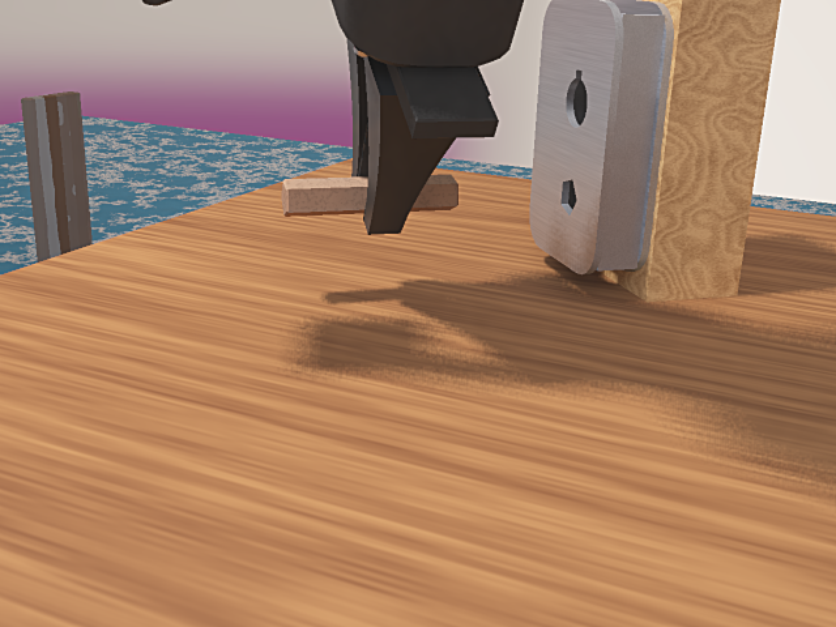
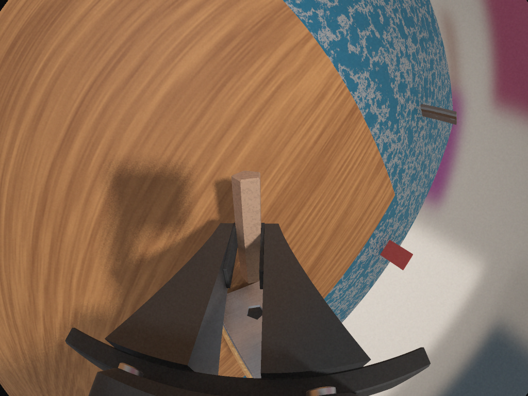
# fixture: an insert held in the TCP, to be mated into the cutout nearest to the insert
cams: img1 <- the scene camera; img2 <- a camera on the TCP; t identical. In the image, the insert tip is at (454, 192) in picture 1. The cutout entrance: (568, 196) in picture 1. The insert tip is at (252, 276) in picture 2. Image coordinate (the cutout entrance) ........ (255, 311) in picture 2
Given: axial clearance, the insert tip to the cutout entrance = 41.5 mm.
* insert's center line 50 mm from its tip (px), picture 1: (301, 198)
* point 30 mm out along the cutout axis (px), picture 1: (485, 199)
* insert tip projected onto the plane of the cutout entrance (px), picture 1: (570, 188)
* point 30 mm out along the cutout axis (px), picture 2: (253, 285)
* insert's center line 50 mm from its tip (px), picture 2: (247, 187)
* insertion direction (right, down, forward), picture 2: [0.00, 0.90, 0.44]
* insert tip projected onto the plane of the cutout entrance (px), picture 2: (255, 315)
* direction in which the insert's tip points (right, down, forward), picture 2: [0.00, 0.90, 0.44]
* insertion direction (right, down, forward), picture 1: [0.96, -0.07, 0.29]
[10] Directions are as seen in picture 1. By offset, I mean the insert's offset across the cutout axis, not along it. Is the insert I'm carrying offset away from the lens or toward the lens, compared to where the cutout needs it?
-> It's offset toward the lens.
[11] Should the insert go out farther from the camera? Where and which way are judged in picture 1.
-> Yes
